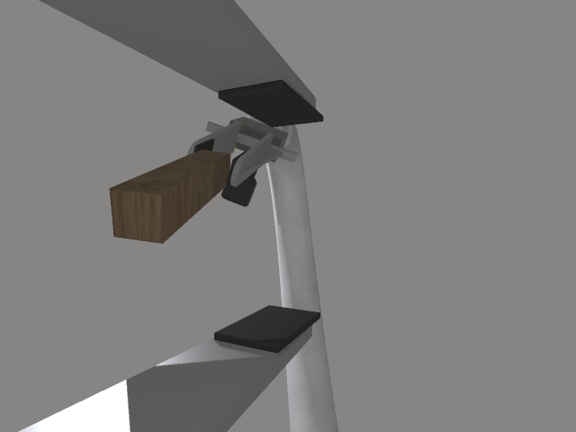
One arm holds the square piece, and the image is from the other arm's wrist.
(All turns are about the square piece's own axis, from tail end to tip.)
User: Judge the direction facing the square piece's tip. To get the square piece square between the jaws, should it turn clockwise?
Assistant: yes

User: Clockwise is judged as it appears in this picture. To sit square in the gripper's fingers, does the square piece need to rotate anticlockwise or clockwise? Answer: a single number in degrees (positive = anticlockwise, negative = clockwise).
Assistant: -13

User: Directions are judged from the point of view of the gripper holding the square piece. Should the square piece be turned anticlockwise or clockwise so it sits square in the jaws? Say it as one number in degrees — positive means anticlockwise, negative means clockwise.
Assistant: +13

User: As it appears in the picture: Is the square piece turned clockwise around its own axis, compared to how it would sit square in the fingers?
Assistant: no
